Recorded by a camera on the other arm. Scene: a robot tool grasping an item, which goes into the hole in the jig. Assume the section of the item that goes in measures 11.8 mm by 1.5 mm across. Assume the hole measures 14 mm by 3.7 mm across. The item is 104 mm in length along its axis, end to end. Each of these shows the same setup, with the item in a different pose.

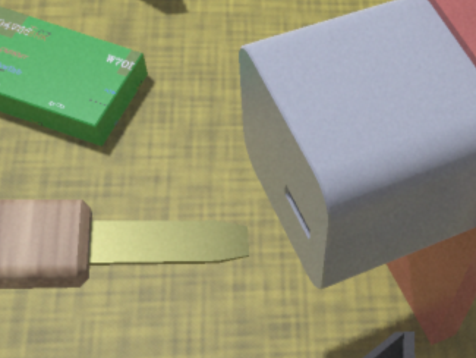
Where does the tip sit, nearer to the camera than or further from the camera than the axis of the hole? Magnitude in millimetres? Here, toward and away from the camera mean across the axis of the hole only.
0.2 mm further

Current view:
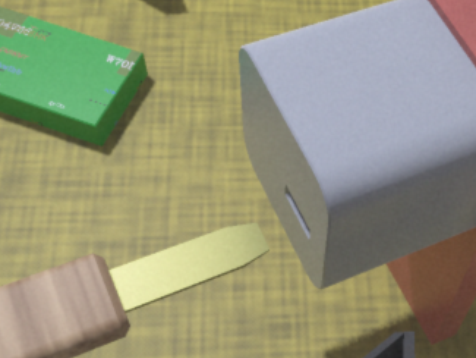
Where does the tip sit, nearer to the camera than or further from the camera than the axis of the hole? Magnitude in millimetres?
1.7 mm further

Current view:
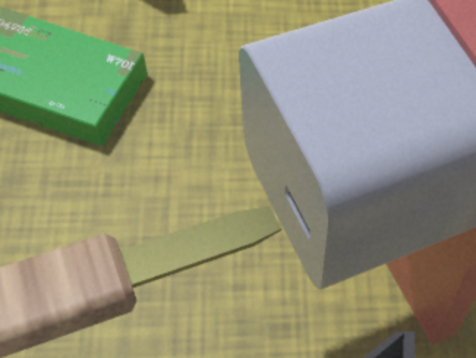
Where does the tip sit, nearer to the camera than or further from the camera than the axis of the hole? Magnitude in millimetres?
2.4 mm nearer

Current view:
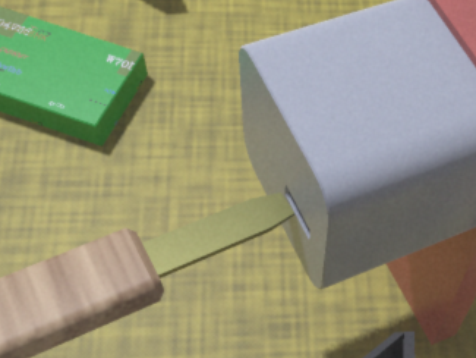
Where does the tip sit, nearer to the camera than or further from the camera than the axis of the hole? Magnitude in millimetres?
5.3 mm further

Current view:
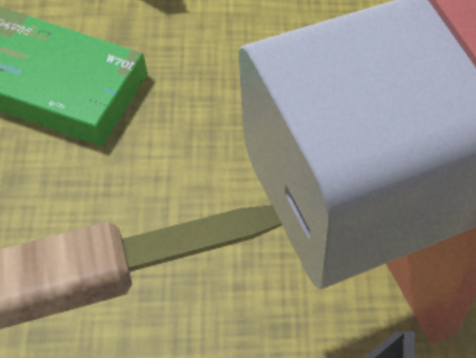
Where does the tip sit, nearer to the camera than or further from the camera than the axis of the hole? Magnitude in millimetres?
1.9 mm nearer
